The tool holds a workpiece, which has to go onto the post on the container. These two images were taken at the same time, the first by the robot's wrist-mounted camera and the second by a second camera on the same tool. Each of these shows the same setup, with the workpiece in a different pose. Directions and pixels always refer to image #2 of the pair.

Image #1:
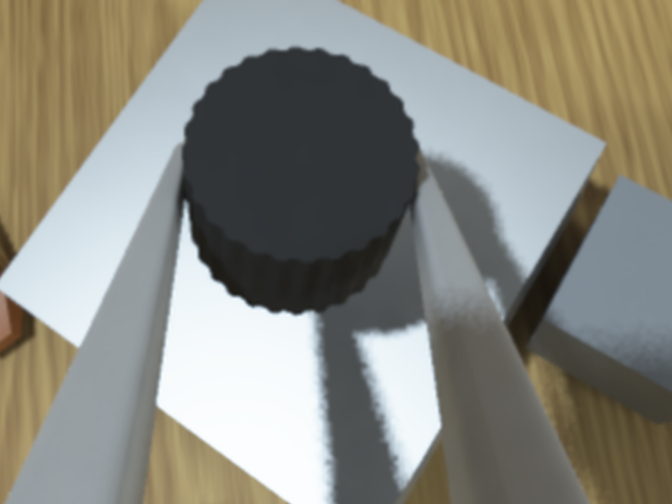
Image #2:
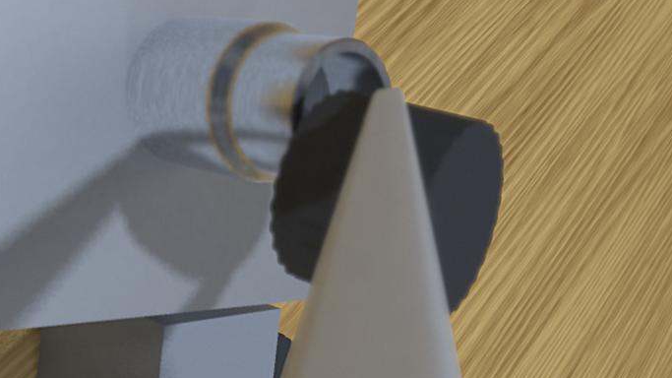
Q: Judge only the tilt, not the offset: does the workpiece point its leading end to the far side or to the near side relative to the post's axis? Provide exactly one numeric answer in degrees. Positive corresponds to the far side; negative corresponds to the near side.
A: -13

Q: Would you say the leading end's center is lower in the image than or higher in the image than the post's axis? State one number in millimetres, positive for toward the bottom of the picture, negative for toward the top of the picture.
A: 12.4
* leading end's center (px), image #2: (329, 184)
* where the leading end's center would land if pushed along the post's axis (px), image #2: (312, 181)

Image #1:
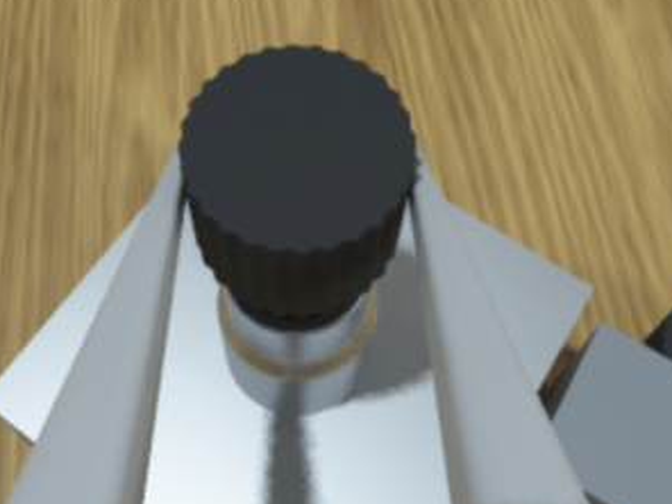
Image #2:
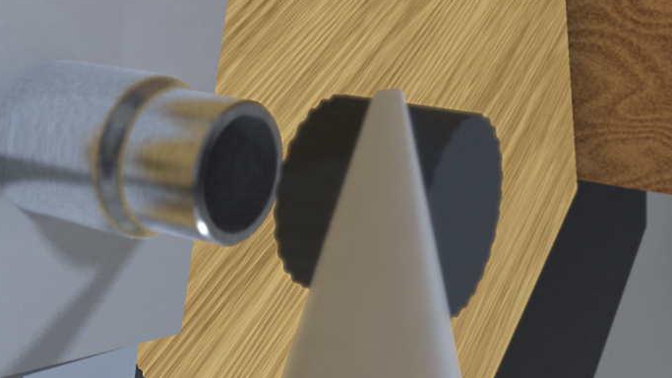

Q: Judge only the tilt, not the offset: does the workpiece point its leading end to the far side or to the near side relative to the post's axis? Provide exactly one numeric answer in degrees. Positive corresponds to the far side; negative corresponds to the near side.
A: 0

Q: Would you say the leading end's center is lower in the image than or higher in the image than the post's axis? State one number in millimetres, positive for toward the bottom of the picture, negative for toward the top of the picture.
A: 0.0
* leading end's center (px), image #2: (329, 191)
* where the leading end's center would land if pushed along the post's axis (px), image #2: (242, 173)

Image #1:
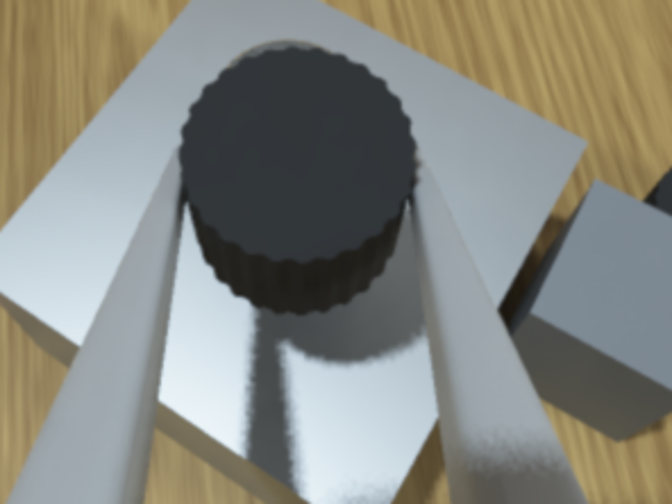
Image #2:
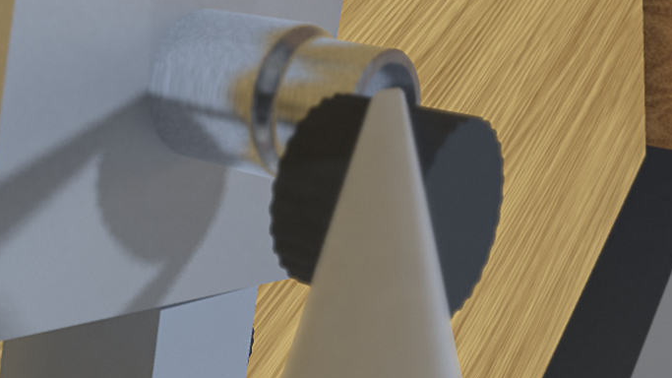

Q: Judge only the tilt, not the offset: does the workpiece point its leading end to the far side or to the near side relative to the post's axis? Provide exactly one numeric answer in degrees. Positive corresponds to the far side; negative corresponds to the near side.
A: 0

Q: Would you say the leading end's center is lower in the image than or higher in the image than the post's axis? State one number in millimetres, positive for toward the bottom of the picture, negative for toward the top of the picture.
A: 13.5
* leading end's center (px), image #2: (329, 188)
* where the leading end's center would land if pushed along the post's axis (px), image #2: (329, 188)

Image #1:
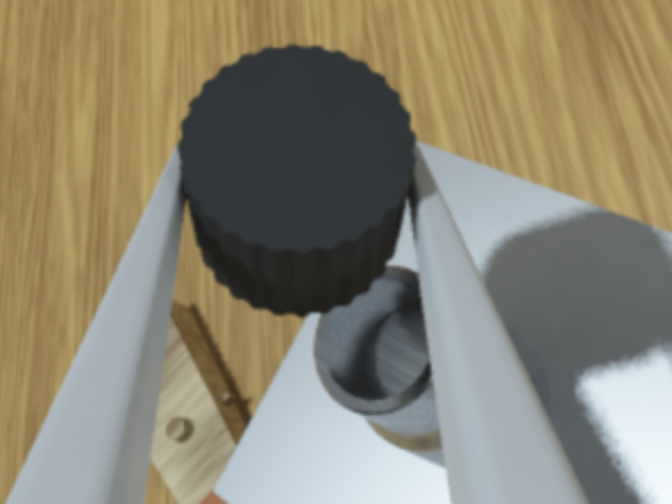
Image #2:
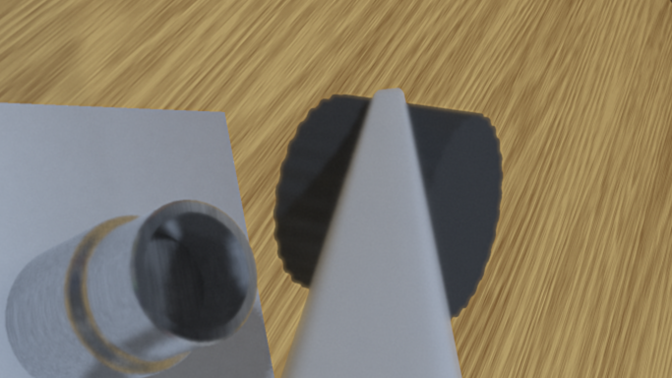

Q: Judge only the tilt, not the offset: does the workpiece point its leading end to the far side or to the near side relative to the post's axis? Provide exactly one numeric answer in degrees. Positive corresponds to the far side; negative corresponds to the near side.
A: -12

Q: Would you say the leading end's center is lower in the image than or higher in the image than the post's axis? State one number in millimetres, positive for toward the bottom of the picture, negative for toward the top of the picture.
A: -4.2
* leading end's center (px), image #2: (329, 191)
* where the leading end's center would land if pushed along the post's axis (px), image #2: (236, 230)
